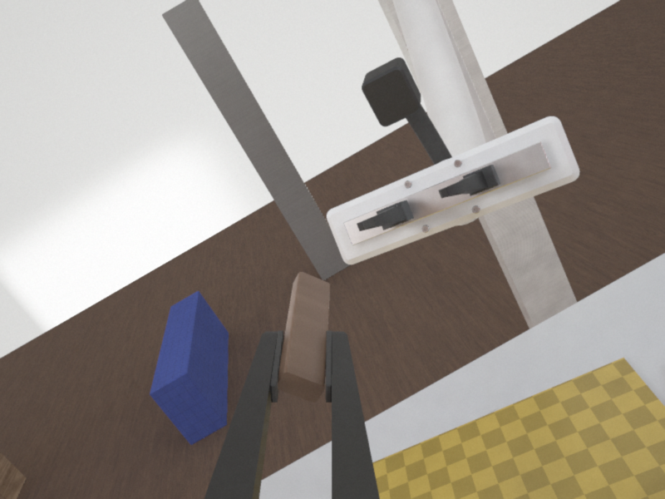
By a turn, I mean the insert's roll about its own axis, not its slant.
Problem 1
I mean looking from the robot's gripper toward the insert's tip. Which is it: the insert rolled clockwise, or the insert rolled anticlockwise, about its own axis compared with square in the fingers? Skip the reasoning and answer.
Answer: clockwise
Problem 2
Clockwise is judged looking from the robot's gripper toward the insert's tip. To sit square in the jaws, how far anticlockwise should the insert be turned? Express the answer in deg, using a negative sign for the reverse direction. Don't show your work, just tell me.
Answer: 26
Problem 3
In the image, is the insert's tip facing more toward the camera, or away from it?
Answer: away
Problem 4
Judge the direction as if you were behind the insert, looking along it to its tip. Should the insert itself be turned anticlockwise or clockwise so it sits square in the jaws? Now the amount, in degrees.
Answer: 26 degrees anticlockwise
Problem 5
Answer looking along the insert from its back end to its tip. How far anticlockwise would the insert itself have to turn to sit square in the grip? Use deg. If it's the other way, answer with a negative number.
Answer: 26
